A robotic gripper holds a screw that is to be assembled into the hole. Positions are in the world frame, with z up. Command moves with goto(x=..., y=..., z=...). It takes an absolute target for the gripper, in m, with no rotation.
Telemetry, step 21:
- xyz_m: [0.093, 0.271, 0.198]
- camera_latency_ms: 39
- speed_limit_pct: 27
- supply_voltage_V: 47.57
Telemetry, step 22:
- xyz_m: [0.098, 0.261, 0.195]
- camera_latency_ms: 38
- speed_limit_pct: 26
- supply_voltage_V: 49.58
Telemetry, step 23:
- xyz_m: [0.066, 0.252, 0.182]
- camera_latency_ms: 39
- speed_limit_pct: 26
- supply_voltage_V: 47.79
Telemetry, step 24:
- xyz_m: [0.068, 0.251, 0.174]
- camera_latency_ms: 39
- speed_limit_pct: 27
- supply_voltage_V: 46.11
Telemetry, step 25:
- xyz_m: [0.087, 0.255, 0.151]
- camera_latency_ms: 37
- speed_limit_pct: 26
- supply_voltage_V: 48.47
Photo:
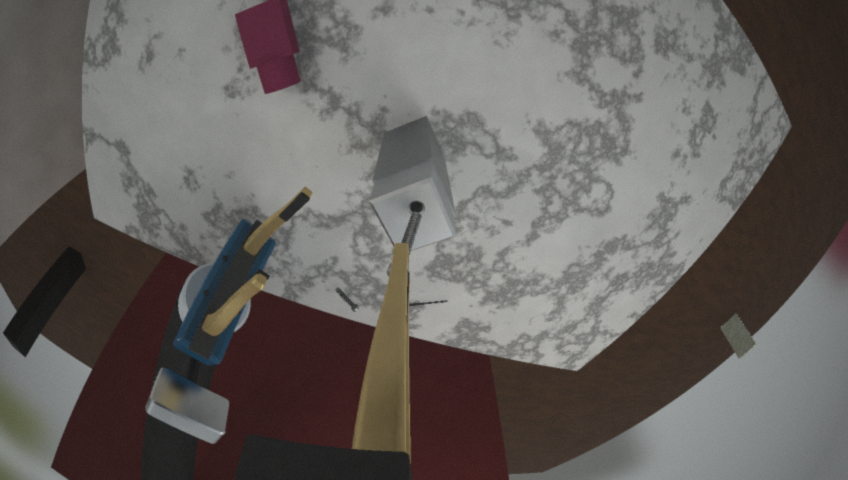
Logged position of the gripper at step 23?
[0.066, 0.252, 0.182]
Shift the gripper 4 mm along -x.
goto(x=0.083, y=0.255, z=0.151)
